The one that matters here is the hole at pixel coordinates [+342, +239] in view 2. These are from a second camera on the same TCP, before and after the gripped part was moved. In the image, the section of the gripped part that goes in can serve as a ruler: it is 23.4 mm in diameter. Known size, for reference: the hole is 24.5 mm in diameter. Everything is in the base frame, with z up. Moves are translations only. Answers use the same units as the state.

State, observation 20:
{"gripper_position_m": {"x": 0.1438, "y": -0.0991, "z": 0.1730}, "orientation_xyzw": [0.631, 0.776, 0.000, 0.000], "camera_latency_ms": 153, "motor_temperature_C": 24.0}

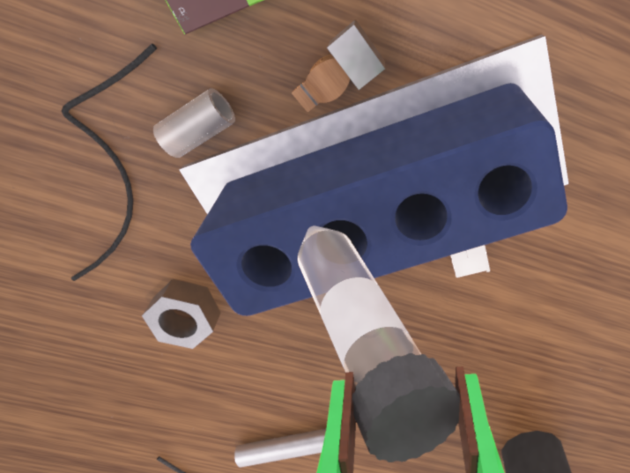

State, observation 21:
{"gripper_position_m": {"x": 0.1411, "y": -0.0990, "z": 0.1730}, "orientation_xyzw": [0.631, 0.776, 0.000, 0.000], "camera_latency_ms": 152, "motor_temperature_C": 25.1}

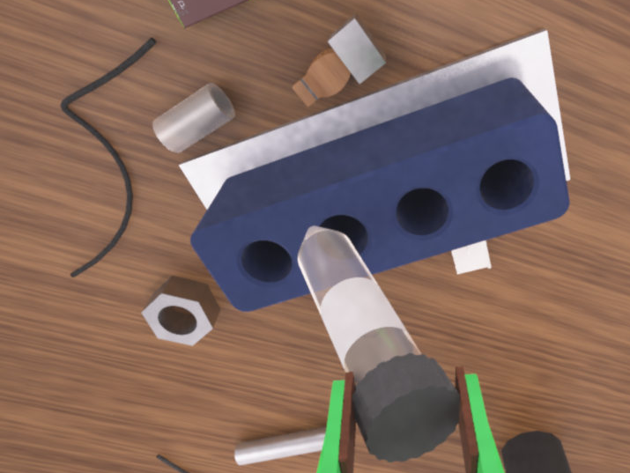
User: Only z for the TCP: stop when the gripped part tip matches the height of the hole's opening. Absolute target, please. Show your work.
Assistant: Now at {"x": 0.1411, "y": -0.0990, "z": 0.1730}
Move by {"x": 0.0000, "y": 0.0000, "z": -0.0109}
x: 0.1411 + 0.0000 = 0.1411
y: -0.0990 + 0.0000 = -0.0990
z: 0.1730 - 0.0109 = 0.1621
So: {"x": 0.1411, "y": -0.0990, "z": 0.1621}
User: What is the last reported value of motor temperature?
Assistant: 25.1 C
